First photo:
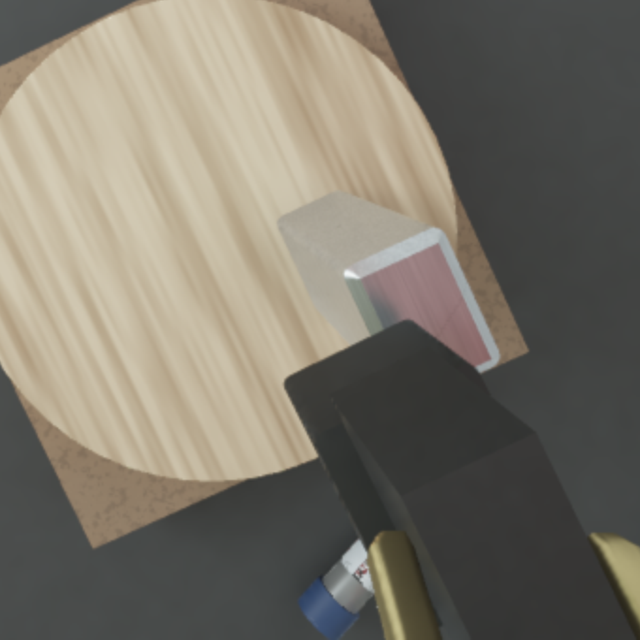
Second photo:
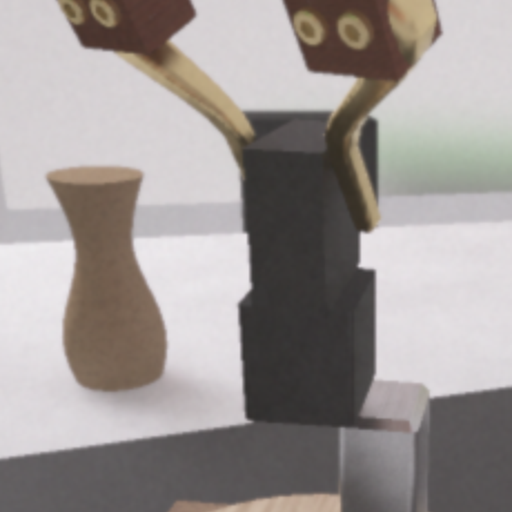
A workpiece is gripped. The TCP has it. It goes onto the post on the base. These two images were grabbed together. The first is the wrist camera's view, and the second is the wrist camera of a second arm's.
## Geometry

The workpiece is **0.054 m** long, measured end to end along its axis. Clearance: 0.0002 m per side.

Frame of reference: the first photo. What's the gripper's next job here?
Shift the workpiece 7.2 mm to the right and 16.4 mm toward the top of the picture. Then slide it straight on.
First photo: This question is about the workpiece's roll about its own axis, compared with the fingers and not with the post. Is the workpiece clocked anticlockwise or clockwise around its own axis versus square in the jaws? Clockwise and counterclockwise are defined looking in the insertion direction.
anticlockwise
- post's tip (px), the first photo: (426, 319)
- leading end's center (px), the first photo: (387, 432)
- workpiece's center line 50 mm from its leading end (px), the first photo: (535, 617)
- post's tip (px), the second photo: (386, 398)
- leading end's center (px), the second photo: (314, 395)
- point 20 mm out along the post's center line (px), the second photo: (386, 314)
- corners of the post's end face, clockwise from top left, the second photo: (365, 378), (421, 382), (409, 420), (347, 415)
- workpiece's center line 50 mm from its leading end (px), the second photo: (307, 154)
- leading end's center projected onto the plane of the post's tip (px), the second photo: (315, 416)
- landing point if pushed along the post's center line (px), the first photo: (378, 420)
